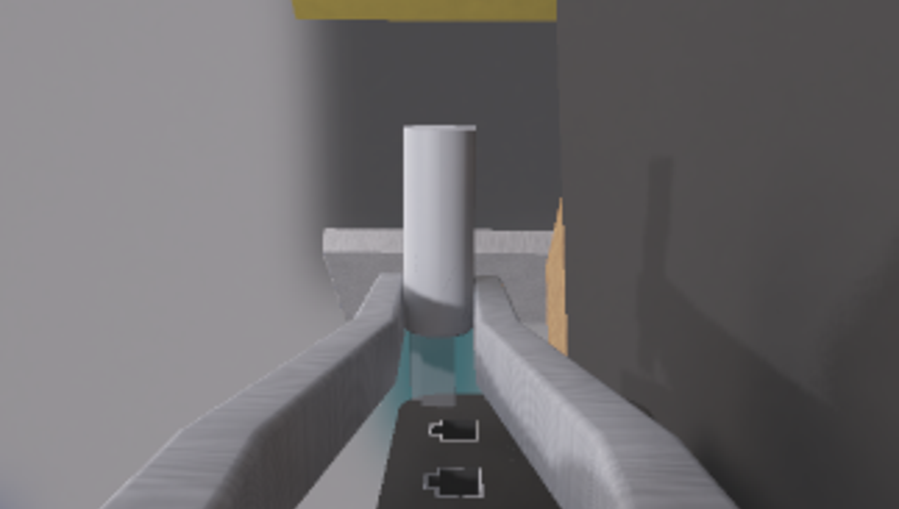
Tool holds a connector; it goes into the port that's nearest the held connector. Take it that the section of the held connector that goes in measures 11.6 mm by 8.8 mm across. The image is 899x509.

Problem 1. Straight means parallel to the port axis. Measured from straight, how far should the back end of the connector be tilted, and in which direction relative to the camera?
3°, away from the camera
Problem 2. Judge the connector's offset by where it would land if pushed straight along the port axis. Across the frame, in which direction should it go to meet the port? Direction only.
right
